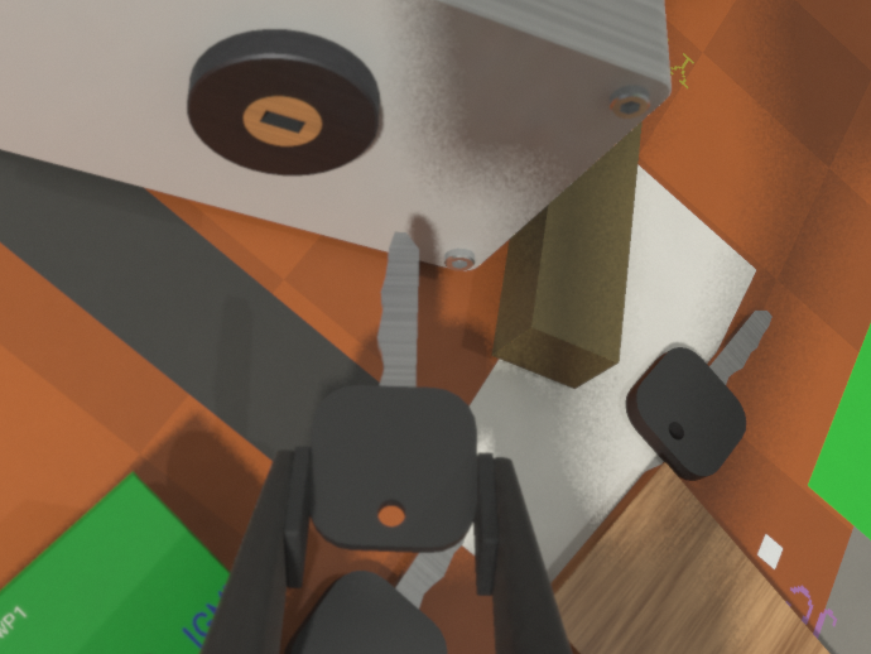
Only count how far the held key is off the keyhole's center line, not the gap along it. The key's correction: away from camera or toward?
Toward the camera.
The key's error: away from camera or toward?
Away from the camera.
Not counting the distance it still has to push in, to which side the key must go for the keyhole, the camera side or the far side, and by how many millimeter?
To the camera side, 11.6 mm.
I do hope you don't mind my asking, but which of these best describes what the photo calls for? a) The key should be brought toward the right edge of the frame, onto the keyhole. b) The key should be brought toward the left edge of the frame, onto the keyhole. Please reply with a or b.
b
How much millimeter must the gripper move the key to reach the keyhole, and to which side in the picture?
19.5 mm to the left
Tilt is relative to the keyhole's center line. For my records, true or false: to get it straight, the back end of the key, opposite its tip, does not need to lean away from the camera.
True
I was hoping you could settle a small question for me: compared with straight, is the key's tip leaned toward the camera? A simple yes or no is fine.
Yes
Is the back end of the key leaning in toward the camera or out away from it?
away
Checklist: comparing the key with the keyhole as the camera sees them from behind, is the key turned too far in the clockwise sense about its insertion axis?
No
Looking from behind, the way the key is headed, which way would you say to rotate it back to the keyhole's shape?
Clockwise.
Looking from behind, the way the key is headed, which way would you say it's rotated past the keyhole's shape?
Counterclockwise.
